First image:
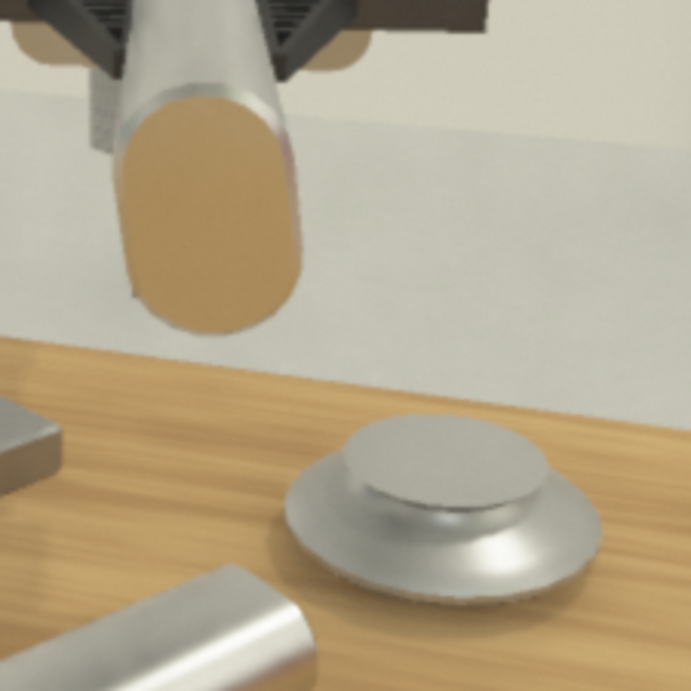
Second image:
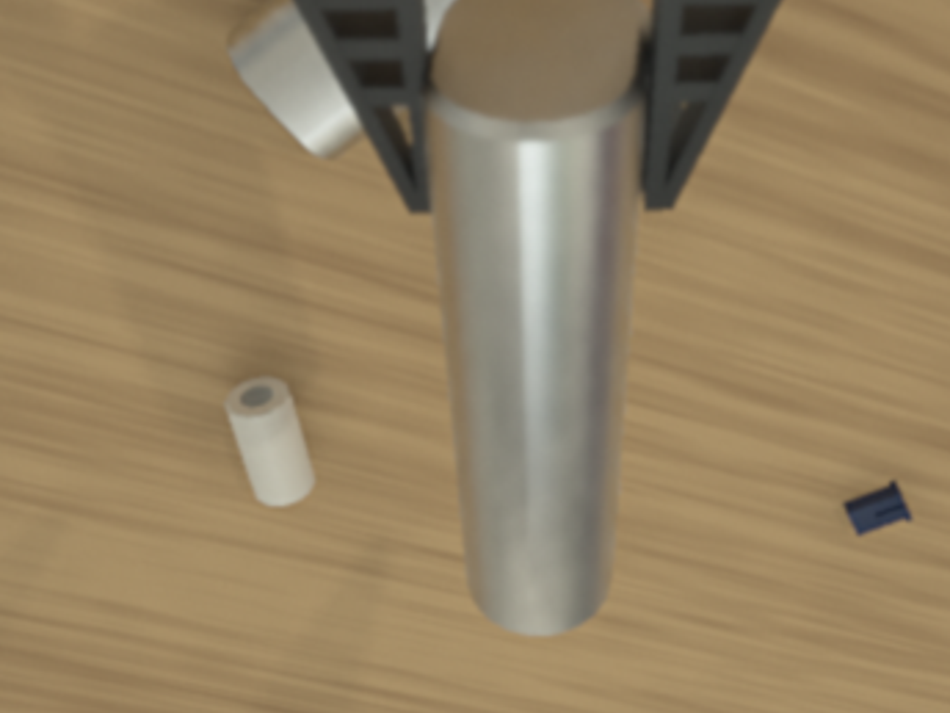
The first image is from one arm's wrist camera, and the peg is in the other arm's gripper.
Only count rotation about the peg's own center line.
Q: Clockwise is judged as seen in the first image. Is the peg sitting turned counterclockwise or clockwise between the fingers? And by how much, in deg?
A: 8° counterclockwise
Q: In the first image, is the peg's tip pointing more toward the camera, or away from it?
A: toward
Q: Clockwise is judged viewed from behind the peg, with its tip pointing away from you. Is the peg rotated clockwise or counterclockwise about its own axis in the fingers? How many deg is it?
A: 8° clockwise
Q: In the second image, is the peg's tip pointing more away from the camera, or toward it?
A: away
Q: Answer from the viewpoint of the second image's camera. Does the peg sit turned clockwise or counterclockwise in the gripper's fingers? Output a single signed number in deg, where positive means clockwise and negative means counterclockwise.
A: 8
